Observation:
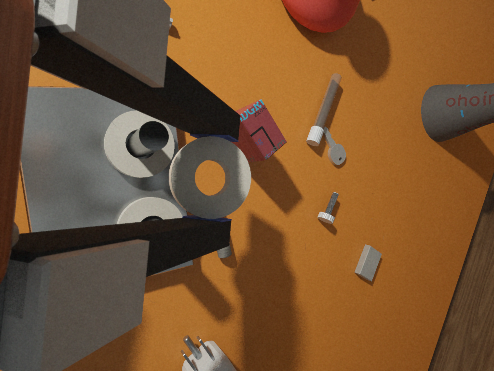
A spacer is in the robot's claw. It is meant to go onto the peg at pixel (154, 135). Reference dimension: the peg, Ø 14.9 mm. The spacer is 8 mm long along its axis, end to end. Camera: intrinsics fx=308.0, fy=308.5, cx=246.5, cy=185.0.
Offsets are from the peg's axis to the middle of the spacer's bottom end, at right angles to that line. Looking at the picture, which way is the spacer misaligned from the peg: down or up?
Down
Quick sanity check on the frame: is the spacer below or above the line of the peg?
Below
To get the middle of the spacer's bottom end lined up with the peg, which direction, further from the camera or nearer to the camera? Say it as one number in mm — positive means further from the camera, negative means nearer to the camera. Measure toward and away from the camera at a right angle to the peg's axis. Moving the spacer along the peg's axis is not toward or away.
-18.6
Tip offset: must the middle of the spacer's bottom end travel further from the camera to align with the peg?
no
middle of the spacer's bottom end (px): (208, 177)
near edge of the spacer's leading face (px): (170, 189)
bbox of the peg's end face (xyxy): [138, 121, 168, 150]
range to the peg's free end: 16.5 cm
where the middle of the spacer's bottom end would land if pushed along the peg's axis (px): (202, 178)
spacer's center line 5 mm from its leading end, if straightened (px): (212, 177)
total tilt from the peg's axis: 6°
